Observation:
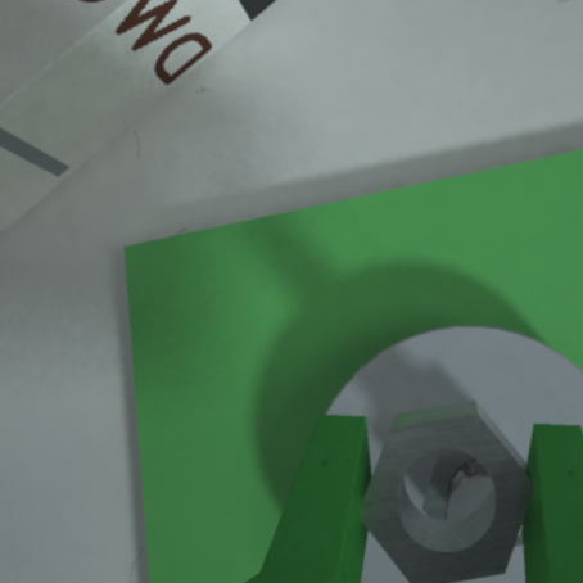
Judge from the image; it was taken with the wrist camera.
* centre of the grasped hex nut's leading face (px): [447, 475]
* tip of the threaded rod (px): [484, 515]
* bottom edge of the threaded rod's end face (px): [485, 557]
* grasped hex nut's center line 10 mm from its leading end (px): [446, 499]

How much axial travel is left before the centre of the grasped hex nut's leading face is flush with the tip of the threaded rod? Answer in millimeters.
Hard to tell when looking along the axis: about 3 to 14 mm. A look from the side would settle it.
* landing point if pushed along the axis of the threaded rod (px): [449, 467]

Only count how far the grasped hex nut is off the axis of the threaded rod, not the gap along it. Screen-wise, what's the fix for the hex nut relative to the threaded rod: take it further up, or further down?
Take it further down on the screen.

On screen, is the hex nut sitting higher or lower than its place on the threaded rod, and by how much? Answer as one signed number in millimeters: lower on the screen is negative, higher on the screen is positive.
+6.7 mm

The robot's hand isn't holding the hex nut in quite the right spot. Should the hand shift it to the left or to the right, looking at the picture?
It should shift it to the right.

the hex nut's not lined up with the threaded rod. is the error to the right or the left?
to the left

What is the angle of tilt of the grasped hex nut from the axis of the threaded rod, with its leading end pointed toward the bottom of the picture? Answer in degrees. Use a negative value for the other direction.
-9.0
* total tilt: 9.0 deg
